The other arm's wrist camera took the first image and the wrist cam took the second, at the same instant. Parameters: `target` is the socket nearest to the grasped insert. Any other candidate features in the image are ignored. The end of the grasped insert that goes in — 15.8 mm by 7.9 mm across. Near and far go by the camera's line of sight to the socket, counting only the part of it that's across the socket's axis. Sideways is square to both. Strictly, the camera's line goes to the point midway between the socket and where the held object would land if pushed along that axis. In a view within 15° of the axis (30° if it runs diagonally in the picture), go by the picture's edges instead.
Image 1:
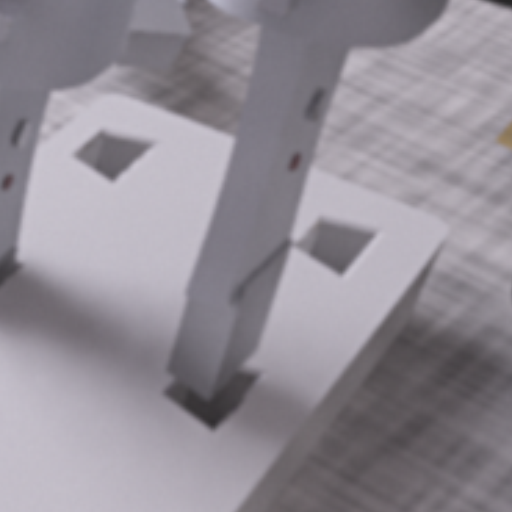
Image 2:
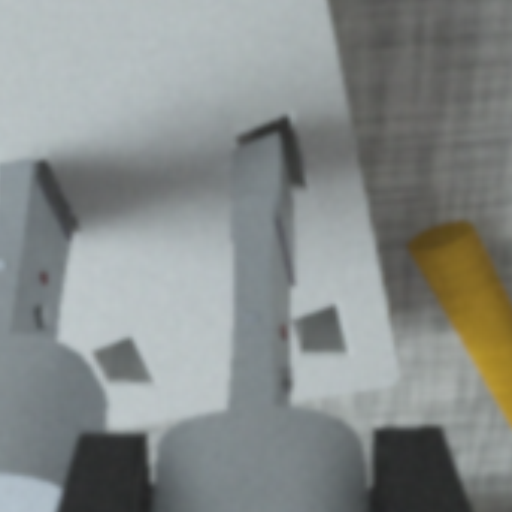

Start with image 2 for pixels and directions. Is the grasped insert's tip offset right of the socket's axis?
No

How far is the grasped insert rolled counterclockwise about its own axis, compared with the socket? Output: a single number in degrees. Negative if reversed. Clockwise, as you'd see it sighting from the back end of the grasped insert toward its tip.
-2

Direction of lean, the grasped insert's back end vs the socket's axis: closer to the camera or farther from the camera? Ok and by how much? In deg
0°

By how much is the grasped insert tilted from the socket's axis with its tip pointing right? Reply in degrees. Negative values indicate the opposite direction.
2
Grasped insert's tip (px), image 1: (207, 366)
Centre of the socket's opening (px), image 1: (211, 387)
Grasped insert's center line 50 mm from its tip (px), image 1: (311, 31)
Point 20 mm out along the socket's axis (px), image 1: (254, 271)
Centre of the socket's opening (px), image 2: (272, 158)
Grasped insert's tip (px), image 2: (262, 168)
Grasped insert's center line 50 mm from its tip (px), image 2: (263, 433)
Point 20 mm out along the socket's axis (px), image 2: (278, 249)
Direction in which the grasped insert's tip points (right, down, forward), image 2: [0.02, -0.76, 0.65]
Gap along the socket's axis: 2.6 mm
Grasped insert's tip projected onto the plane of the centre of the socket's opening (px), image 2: (261, 157)
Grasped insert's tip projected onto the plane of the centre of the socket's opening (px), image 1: (202, 380)
